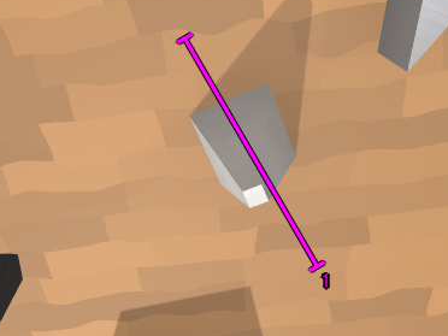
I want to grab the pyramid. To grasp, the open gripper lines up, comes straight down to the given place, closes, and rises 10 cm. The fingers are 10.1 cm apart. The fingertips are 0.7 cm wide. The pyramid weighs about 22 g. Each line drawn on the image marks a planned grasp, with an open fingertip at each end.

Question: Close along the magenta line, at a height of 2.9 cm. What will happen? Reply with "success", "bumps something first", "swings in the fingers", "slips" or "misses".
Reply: success
